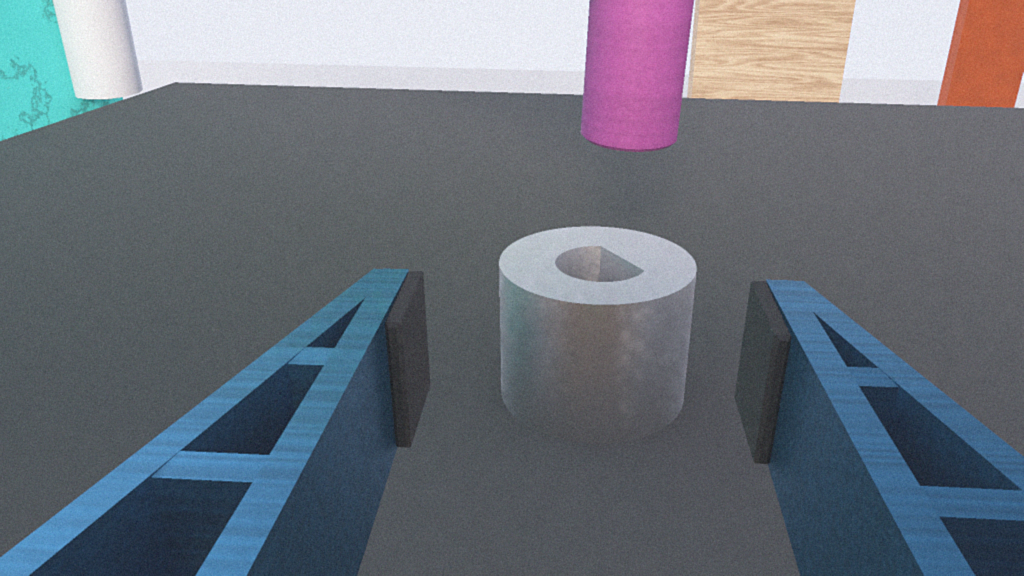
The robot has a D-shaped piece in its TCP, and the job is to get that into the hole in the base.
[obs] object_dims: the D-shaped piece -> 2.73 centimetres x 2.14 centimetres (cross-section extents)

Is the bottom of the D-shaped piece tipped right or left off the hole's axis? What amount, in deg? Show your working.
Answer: Bottom at [628, 137]
30 mm back along its center line: [639, 26]
If it were straight, that would be at [635, 25]
The difference has a component of 4.3 px right
At about 3.83 px/mm, that's 4.3 / 3.83 = 1.1 mm
Its back end leans asin(1.1 / 30) = 2° that way, so its bottom points left
Answer: 2° left
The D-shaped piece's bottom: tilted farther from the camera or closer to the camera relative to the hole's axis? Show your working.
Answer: If it were straight, the D-shaped piece would be seen about 76° from end-on
It's seen about 73° from end-on
Its back end leans 76 - 73 = 3° closer to the camera, so its bottom points farther from the camera
Answer: Farther
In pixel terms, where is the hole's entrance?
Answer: [600, 263]
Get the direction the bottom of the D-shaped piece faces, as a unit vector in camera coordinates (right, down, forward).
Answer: [-0.02, 0.88, 0.48]
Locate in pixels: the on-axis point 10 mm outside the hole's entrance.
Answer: [601, 232]
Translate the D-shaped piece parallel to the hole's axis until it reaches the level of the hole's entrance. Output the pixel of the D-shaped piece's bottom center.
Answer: [621, 265]
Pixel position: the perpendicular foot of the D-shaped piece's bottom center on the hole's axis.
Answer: [606, 136]
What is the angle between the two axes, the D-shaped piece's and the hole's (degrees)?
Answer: 4
